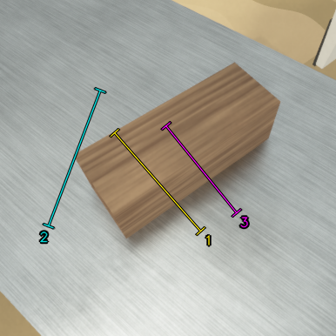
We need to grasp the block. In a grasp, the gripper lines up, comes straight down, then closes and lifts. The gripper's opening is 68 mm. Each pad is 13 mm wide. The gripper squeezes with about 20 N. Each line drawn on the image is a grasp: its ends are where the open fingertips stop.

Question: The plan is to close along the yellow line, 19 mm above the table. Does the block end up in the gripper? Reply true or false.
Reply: true
